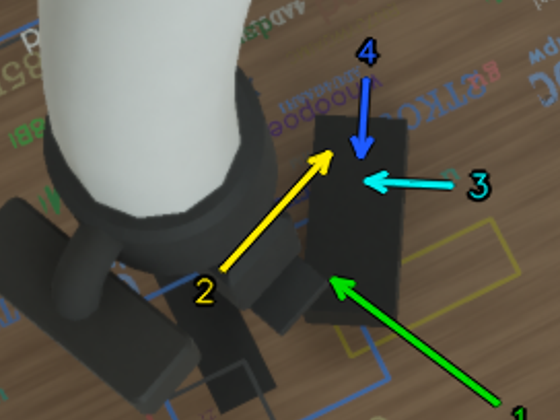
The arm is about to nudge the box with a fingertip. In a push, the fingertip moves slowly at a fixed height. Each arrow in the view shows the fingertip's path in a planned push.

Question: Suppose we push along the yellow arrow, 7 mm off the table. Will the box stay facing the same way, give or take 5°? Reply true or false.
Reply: false
